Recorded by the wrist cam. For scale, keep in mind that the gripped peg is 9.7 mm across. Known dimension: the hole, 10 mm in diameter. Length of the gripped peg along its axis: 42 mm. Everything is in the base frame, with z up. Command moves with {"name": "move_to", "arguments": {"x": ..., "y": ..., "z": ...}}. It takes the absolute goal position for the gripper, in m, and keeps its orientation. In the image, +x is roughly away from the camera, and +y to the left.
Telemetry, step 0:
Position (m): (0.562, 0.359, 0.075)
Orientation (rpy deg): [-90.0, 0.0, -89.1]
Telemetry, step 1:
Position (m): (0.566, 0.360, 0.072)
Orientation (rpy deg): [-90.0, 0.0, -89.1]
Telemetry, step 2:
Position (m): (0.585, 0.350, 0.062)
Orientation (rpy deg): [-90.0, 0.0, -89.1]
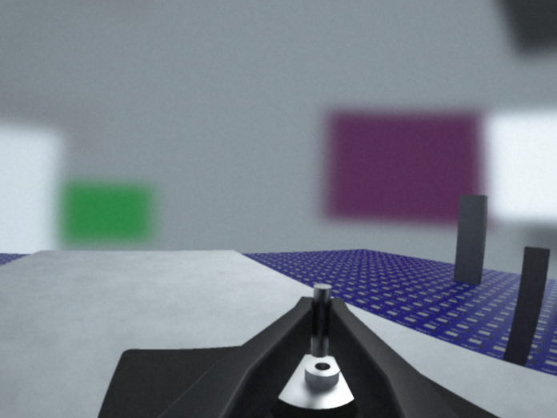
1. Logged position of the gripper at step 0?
(0.562, 0.359, 0.075)
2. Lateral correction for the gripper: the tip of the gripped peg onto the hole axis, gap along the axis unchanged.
{"name": "move_to", "arguments": {"x": 0.586, "y": 0.348, "z": 0.062}}
